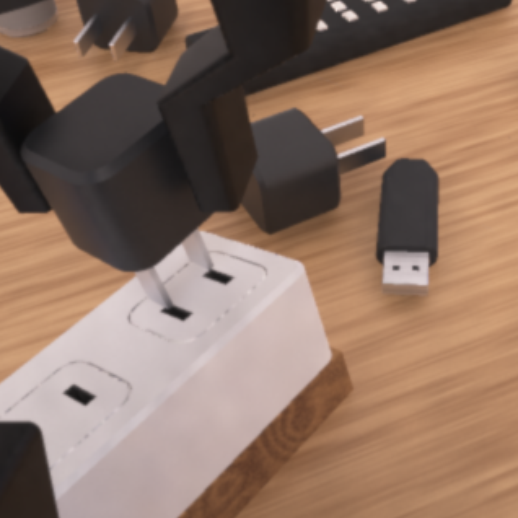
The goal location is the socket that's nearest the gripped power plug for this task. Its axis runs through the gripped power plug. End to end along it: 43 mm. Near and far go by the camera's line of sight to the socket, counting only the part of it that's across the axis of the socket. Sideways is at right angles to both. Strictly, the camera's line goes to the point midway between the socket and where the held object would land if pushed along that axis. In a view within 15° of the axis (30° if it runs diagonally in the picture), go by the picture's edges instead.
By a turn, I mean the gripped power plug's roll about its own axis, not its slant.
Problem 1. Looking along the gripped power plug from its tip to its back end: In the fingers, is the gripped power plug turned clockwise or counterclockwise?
counterclockwise

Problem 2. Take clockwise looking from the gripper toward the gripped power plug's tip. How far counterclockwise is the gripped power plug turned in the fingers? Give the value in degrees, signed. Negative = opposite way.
-28
